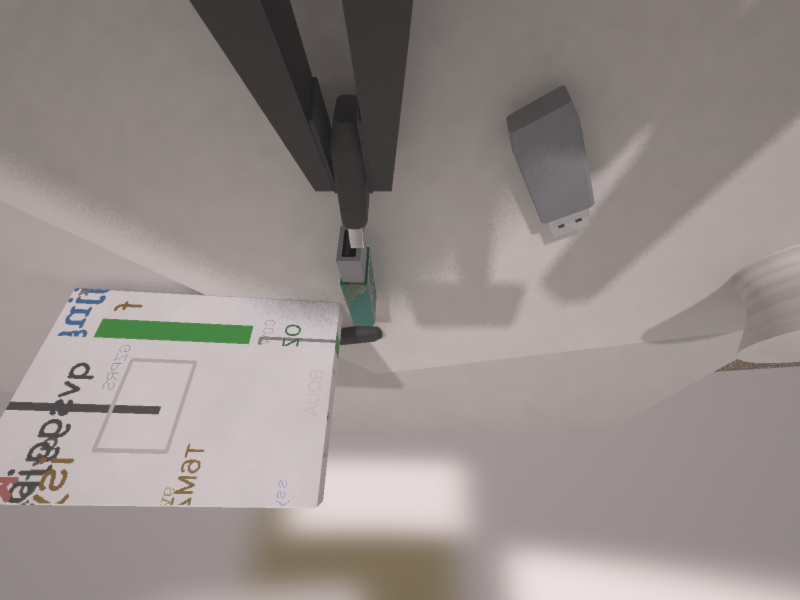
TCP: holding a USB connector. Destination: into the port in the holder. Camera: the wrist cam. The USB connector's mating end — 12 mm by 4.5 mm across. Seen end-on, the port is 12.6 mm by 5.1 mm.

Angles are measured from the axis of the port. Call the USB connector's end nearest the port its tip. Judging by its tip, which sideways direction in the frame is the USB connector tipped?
Left
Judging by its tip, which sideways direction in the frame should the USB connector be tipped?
Right
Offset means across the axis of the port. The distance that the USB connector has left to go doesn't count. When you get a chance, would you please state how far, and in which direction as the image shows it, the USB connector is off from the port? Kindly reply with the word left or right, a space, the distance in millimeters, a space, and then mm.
right 3.5 mm
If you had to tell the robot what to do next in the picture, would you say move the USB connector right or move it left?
I'd say move it left.
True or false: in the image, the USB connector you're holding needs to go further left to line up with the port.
True
